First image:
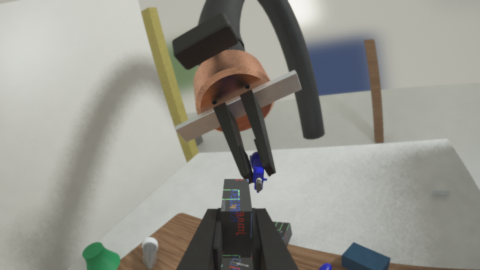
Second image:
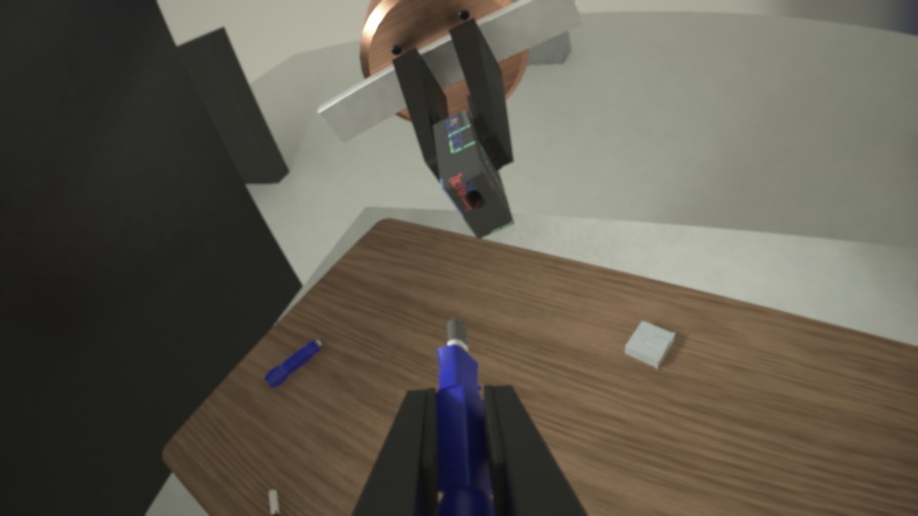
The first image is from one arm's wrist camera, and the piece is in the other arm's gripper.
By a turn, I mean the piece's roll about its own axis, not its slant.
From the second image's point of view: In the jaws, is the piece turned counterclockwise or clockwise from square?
counterclockwise

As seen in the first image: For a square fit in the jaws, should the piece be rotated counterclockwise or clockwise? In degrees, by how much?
counterclockwise, 27°

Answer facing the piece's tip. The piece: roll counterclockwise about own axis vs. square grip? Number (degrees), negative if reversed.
-27

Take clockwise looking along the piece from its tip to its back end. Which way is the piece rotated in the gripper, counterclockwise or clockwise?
clockwise

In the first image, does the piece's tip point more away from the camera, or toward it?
toward
